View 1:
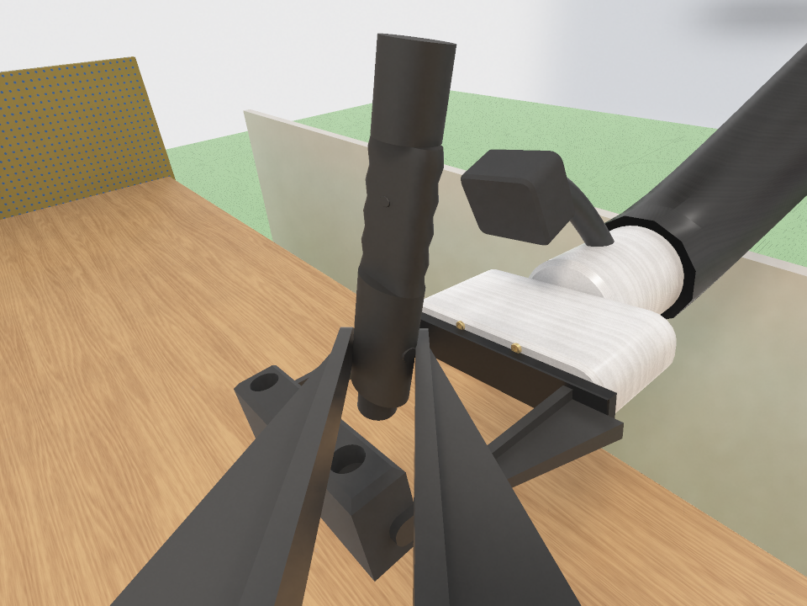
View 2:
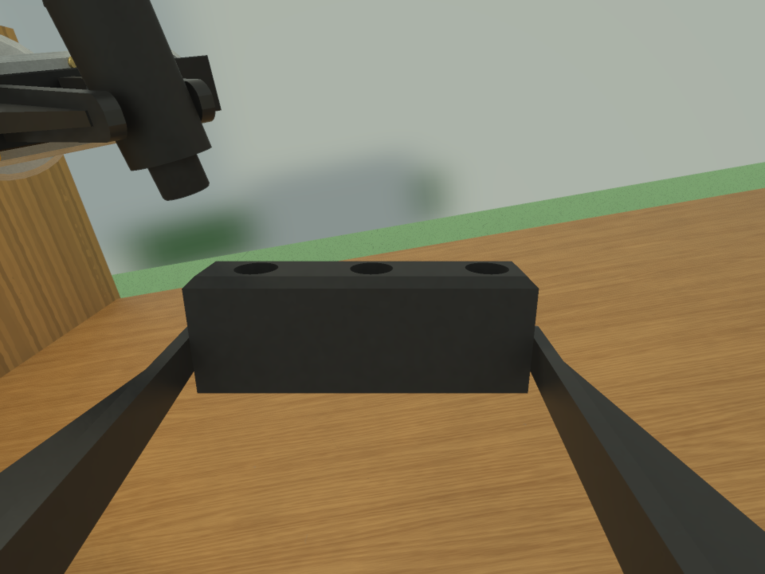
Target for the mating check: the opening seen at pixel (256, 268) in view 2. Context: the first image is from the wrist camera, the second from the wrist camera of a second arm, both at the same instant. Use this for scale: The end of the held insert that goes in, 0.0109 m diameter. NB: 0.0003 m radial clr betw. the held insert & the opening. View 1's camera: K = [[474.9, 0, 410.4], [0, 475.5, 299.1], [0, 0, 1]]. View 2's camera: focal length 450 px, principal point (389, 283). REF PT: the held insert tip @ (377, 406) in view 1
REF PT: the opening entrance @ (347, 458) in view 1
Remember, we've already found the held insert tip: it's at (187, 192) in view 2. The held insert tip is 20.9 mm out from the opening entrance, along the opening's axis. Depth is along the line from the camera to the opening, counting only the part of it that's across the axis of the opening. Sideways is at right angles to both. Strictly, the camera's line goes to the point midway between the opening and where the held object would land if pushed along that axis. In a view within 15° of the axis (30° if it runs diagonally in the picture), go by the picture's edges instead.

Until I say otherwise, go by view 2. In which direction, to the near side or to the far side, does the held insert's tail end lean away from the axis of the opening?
near side
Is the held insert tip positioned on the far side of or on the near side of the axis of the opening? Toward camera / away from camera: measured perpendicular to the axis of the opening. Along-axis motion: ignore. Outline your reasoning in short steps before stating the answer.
View 2: leading end at (187, 192), opening at (256, 268)
View 1: leading end at (377, 406), opening at (347, 458)
Let g be the gap along the axis, d the offset away from view 2's camera, and s the offset to the right in view 2
s ≈ -14.0 mm
In view 2 it looks 19.0 mm out along the axis: 0.97 g + 0.26 d + 0.02 s = 19.0
In view 1 it looks 12.0 mm across the axis (right is positive): -0.76 d - 0.65 s = 12.0
Solving: g = 20.9 mm, d = -3.8 mm
=> near side
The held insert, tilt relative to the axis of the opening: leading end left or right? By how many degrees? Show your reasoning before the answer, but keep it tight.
Leading end at (187, 192)
30 mm back along its center line: (121, 51)
If it were straight, that would be at (168, 49)
The difference has a component of 46.0 px left
At about 5.38 px/mm, that's 46.0 / 5.38 = 8.6 mm
Its tail end leans asin(8.6 / 30) = 17° that way, so its leading end points right
=> right, 17 degrees
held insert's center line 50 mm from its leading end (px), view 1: (395, 238)
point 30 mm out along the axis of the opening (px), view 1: (320, 379)
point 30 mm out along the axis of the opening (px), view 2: (245, 150)
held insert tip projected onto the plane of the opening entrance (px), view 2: (198, 277)
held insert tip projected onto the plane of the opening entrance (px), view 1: (392, 461)
